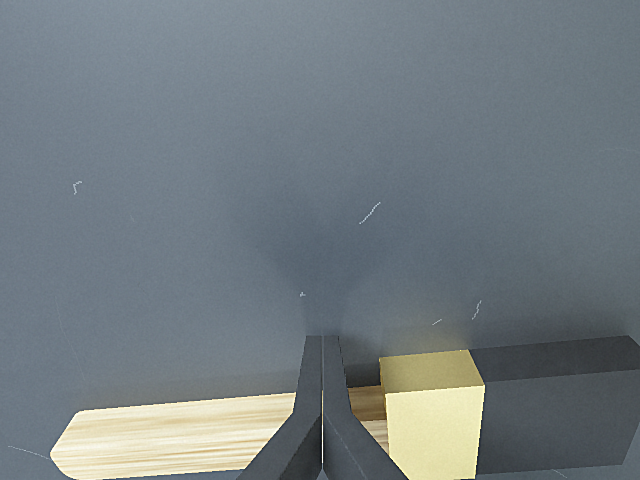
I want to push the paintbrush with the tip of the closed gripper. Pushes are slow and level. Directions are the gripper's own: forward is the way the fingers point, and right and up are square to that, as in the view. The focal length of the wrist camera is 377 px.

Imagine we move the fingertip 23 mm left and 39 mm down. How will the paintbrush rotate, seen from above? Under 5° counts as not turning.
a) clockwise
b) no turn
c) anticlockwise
c
